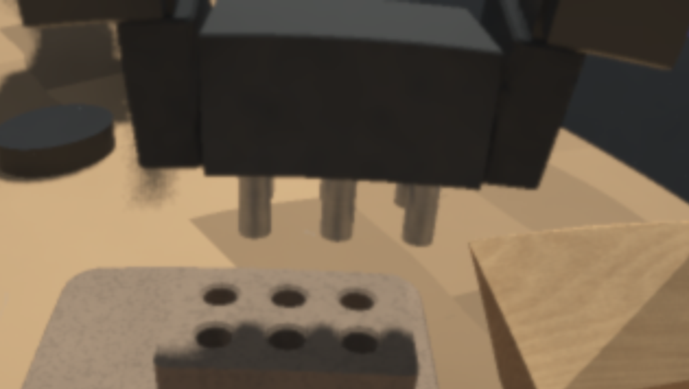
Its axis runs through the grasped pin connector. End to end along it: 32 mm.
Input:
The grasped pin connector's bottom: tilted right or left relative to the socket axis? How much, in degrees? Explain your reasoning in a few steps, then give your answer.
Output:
Bottom at (335, 215)
30 mm back along its center line: (347, 29)
If it were straight, that would be at (347, 29)
The difference has a component of 0.4 px left
At about 7.47 px/mm, that's 0.4 / 7.47 = 0.1 mm
Its rear end leans asin(0.1 / 30) = 0° that way
Answer: 0°
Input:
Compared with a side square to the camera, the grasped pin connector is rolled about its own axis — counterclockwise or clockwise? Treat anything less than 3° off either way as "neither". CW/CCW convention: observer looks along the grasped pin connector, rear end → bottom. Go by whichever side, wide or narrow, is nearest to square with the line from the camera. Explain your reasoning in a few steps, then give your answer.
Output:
Across its bottom, its midline runs from (246, 212) to (423, 221)
Square to the camera, that would run from (246, 210) to (423, 223)
So it's rolled about 4° counterclockwise
Answer: Counterclockwise
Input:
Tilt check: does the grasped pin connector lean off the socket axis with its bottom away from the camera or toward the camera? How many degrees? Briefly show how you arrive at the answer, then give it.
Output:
If it were straight, the grasped pin connector would be seen about 63° from end-on
It's seen about 62° from end-on
Its rear end leans 63 - 62 = 1° toward the camera, so its bottom points away from the camera
Answer: Away, 1°
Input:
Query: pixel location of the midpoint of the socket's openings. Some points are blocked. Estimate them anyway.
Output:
(288, 315)
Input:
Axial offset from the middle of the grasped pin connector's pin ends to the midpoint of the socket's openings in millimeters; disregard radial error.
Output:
19.7 mm
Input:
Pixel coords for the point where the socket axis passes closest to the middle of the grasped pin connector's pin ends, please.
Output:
(291, 212)
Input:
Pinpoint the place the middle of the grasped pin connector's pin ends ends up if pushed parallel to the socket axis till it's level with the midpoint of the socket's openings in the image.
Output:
(327, 318)
